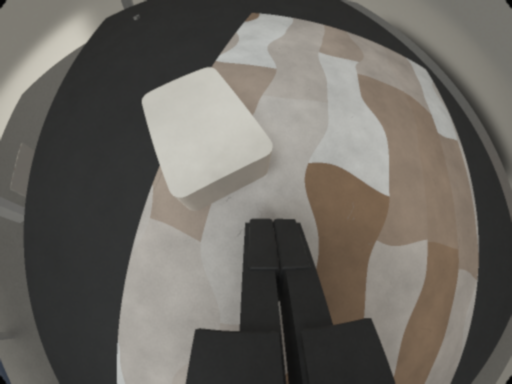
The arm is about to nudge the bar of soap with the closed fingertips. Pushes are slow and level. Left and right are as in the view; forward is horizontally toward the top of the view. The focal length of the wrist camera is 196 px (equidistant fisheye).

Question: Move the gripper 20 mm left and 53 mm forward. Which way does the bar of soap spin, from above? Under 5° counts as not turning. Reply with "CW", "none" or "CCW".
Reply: CCW

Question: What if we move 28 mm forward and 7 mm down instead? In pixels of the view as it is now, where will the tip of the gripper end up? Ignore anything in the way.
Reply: [269, 186]

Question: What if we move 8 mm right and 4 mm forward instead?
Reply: [288, 228]

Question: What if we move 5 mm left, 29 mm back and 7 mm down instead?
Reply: [259, 294]

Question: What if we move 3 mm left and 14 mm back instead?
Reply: [266, 265]
